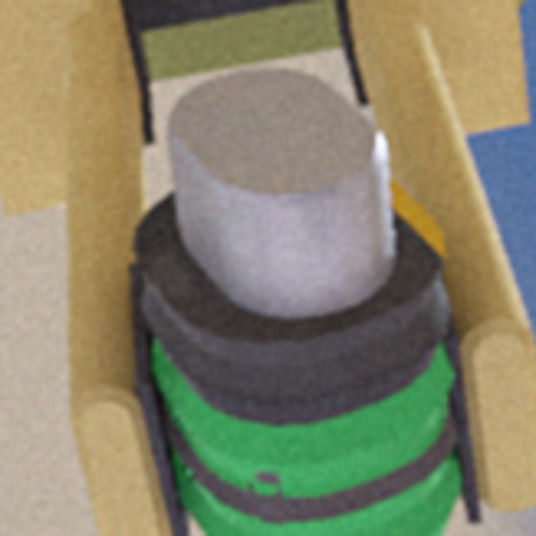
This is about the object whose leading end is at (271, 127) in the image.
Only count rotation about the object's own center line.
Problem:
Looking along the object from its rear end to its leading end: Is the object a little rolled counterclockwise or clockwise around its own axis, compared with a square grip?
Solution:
clockwise
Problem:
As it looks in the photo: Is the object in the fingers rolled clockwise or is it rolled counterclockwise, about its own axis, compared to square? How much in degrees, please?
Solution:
counterclockwise, 20 degrees
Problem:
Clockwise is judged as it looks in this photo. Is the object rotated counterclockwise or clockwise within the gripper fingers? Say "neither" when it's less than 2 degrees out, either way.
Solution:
counterclockwise
